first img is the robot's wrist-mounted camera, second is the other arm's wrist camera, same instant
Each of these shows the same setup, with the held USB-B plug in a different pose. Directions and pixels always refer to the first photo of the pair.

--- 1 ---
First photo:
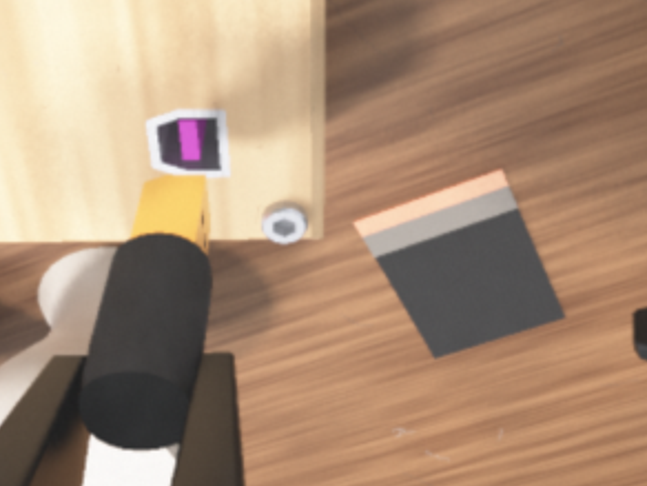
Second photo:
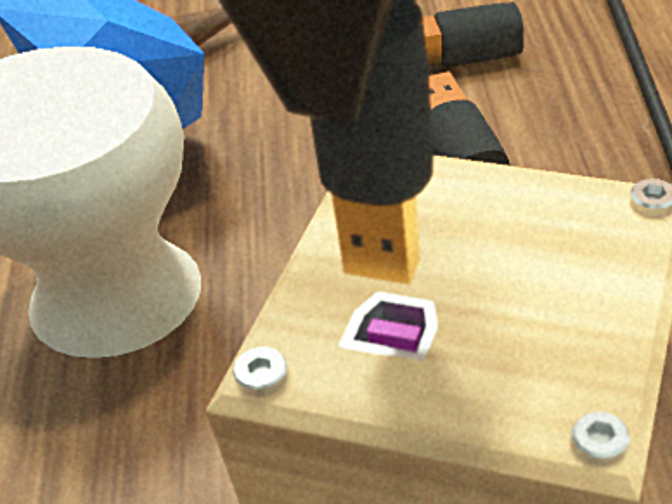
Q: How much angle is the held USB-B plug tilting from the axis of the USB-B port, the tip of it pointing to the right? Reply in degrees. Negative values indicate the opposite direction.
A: 0.0
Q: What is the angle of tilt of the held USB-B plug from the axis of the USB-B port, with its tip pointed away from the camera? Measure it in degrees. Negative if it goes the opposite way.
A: 0.0
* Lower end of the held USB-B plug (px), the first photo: (178, 198)

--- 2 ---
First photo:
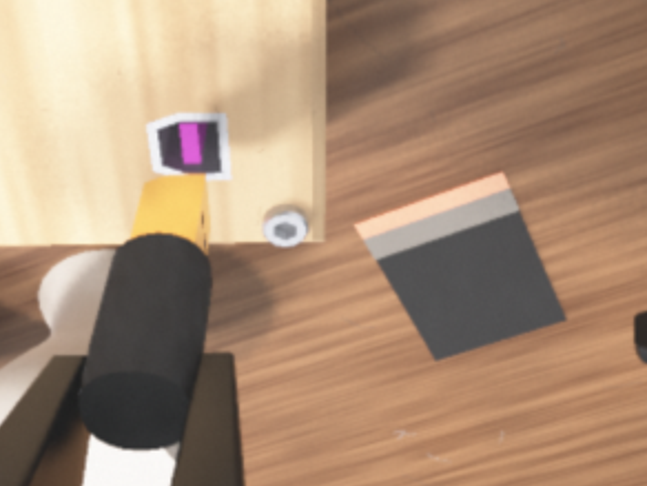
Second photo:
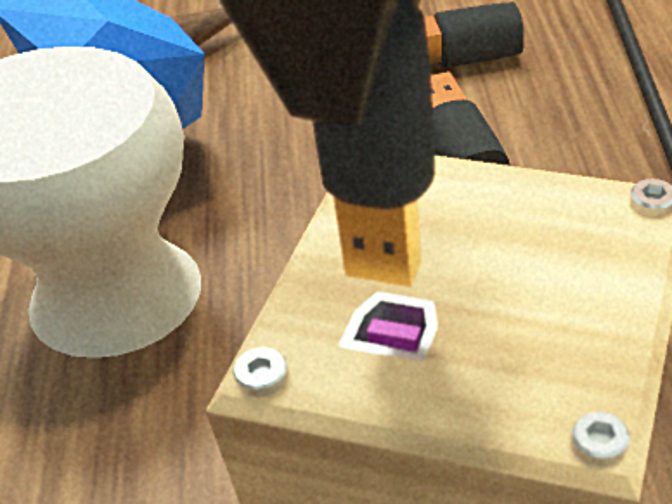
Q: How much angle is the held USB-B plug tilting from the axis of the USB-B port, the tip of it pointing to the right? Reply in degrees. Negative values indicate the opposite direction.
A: 0.0
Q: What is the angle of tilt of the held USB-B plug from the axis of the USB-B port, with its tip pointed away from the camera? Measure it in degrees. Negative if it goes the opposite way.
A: 0.2
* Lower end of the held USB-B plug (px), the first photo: (177, 199)

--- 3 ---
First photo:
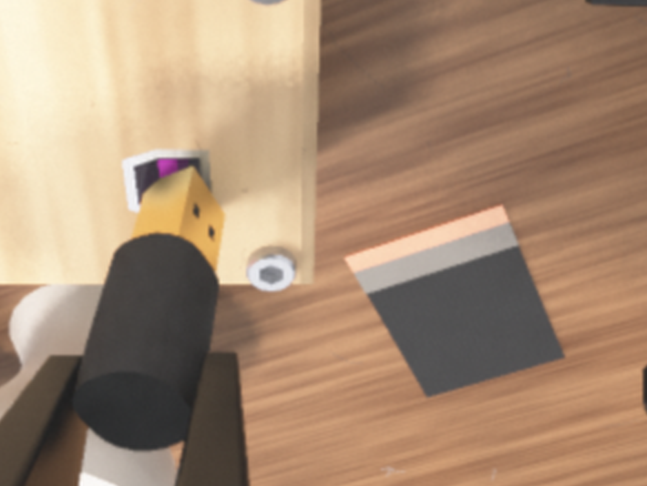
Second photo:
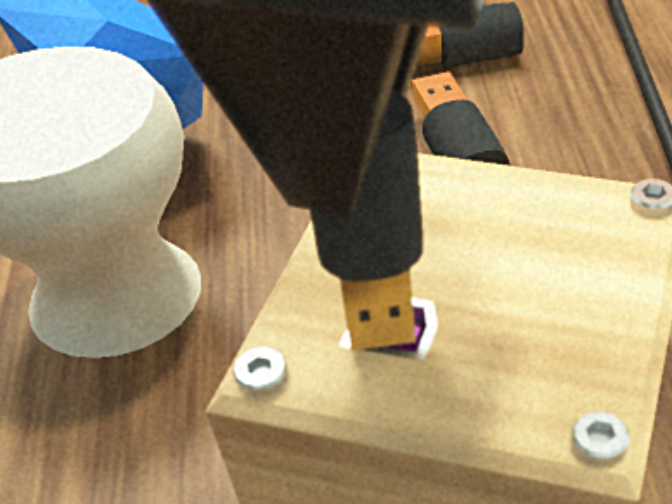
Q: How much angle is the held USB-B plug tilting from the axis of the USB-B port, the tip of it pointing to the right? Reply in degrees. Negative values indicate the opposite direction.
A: 1.3
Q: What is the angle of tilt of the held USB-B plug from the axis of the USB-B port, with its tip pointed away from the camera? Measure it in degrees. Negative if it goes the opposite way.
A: -0.4
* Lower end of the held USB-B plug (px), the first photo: (182, 199)

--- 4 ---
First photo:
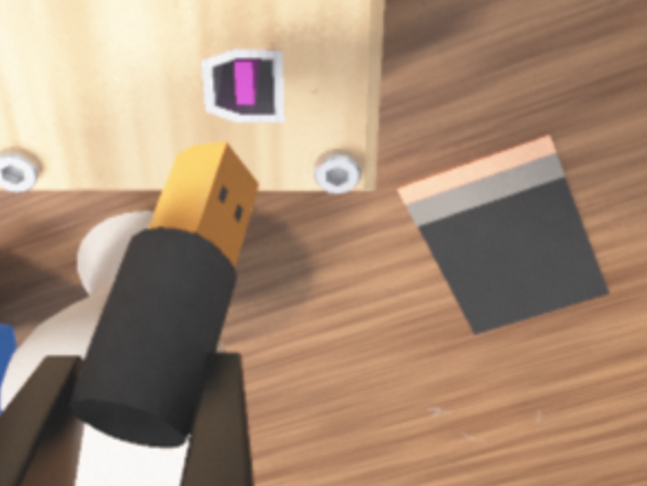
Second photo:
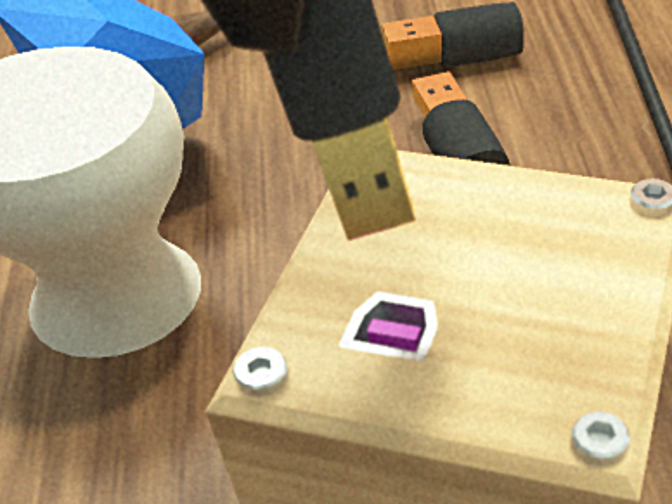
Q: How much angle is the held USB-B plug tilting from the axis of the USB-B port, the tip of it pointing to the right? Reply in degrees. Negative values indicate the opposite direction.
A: 7.1
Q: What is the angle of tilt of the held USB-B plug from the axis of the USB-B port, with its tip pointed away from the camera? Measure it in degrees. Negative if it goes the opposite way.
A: -19.0
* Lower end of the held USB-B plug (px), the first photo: (216, 164)

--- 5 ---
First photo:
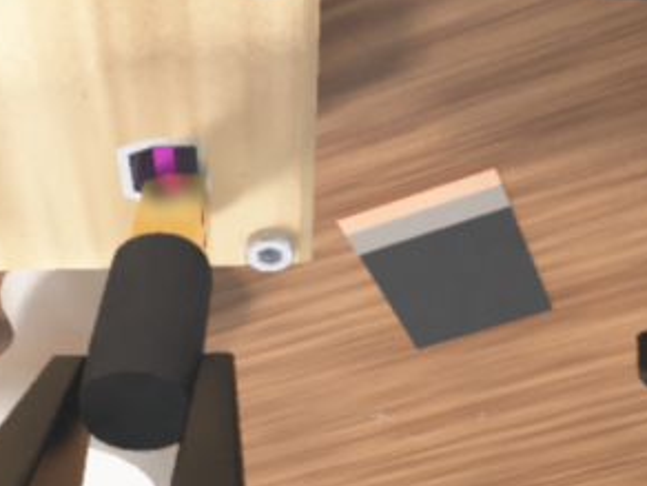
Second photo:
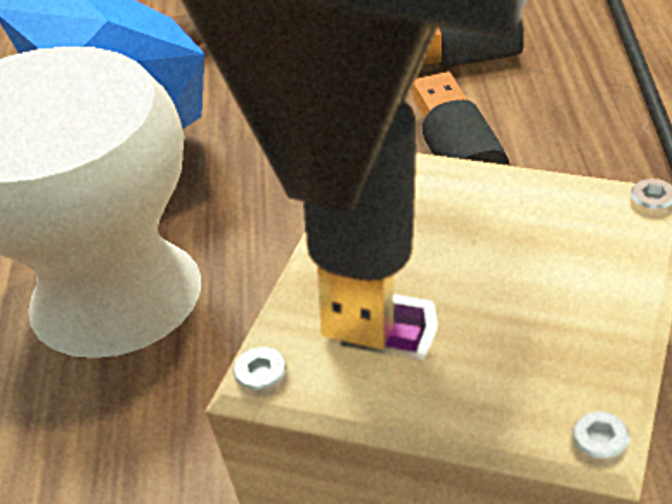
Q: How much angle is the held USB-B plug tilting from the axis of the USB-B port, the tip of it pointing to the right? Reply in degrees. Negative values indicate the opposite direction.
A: 2.9
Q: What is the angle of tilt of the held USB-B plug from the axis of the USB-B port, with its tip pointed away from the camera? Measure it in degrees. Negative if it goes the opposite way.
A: 4.5
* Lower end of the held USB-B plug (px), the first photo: (178, 198)

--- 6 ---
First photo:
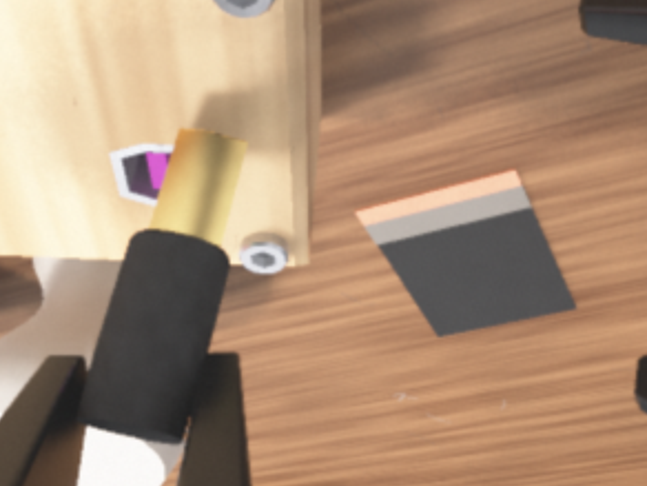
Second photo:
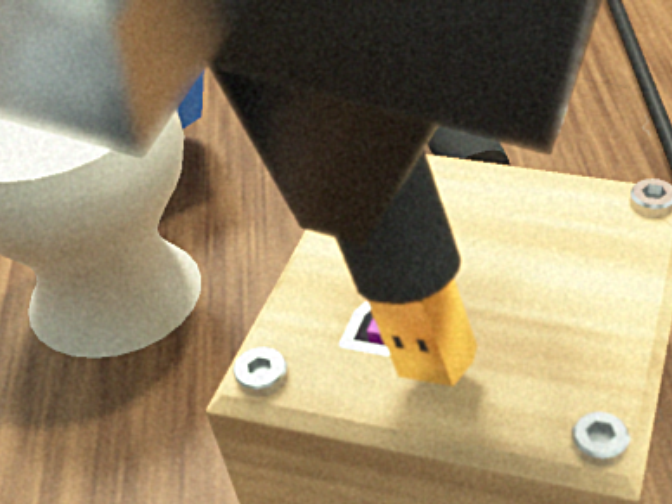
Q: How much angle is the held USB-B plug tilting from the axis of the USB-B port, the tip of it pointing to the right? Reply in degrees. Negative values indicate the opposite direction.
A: 2.8
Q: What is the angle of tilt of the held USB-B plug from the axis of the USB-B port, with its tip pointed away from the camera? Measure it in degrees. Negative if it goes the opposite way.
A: -19.8
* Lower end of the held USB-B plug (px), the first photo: (210, 146)
